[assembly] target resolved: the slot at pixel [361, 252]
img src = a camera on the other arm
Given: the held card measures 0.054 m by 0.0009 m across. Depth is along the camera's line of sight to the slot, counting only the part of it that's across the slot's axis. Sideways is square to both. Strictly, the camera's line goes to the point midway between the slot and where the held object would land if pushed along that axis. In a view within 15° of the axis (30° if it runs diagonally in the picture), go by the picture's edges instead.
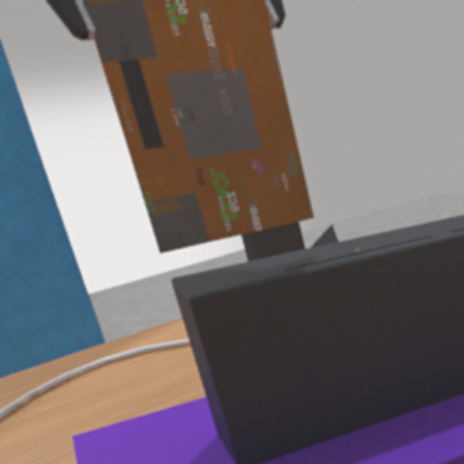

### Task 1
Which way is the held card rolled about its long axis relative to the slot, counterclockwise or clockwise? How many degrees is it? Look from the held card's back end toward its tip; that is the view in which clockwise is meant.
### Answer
11° counterclockwise
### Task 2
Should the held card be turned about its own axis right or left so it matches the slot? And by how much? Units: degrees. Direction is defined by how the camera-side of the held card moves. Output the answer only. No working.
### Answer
11° left
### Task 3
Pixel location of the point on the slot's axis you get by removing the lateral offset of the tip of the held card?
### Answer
(354, 218)
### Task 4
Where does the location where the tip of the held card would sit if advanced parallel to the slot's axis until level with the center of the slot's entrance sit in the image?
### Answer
(251, 270)
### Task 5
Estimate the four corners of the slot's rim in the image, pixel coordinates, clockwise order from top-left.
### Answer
(284, 269), (429, 236), (432, 236), (285, 270)
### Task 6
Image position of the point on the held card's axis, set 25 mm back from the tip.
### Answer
(222, 160)
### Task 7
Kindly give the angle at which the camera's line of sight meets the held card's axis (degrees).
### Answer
81
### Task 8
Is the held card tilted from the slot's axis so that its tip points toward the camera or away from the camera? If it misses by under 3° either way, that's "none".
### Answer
none
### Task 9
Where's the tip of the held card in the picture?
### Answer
(241, 235)
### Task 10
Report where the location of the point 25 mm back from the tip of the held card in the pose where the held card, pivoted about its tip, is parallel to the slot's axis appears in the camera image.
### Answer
(222, 160)
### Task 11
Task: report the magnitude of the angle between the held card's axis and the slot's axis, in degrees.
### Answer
0
